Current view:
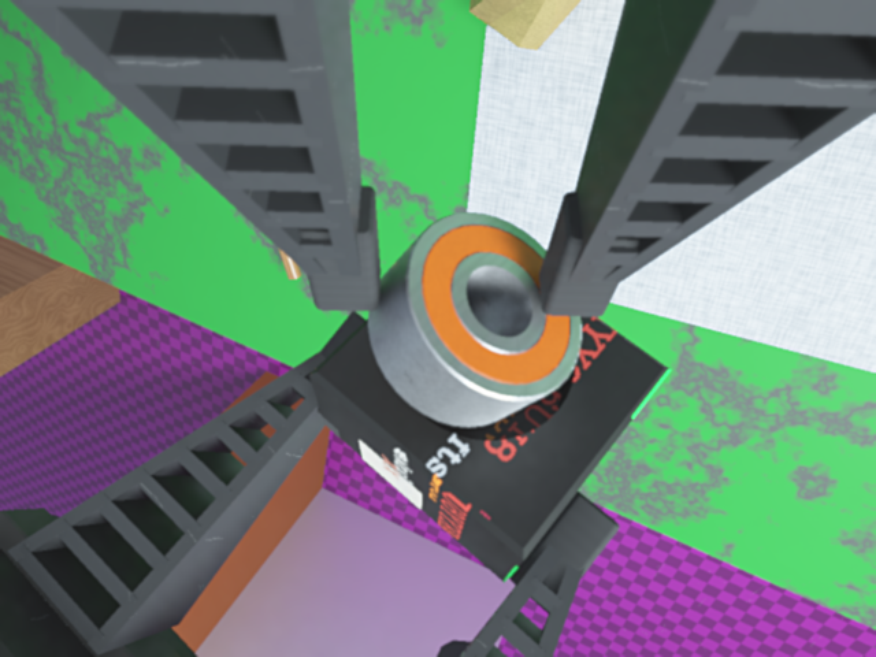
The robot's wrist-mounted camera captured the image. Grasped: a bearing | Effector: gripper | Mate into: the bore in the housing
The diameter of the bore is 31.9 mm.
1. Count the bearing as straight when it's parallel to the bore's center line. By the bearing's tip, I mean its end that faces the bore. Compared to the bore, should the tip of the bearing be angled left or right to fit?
Right.

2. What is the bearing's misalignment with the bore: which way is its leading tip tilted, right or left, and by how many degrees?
Left, 26 degrees

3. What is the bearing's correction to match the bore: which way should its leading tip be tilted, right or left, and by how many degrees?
Right, 26 degrees

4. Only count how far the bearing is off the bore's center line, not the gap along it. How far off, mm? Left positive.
5.8 mm

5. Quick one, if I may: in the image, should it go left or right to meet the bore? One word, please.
right

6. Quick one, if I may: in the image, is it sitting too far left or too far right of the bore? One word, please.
left
